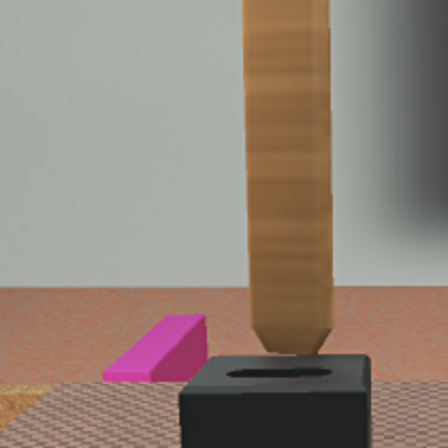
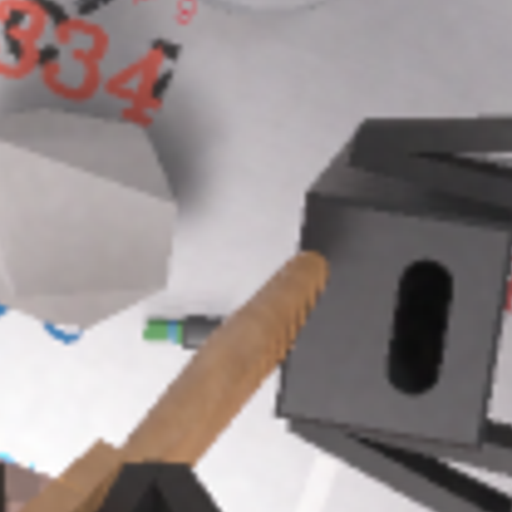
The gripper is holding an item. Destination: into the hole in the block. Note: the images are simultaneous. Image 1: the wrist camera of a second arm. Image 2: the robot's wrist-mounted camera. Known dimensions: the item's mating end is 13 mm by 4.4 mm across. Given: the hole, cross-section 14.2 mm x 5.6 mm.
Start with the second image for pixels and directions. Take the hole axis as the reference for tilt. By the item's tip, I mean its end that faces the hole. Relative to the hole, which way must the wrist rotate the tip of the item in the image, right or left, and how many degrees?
Left, 2 degrees
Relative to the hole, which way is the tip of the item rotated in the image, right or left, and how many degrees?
Right, 2 degrees
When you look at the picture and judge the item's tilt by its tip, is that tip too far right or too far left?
The tip is too far right.
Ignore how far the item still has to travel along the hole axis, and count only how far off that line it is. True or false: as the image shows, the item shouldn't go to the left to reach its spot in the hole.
True
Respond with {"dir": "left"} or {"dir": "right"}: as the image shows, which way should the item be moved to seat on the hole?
{"dir": "right"}
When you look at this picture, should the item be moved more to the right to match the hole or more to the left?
right
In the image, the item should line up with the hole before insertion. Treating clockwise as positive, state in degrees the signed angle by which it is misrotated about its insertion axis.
+20°
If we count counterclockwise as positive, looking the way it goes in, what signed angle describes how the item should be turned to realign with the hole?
20°
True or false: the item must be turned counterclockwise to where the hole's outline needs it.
True
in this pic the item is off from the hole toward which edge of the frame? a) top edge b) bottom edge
a
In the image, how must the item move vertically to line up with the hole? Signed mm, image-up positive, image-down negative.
-2.4 mm
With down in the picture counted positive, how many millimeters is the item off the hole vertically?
-2.4 mm
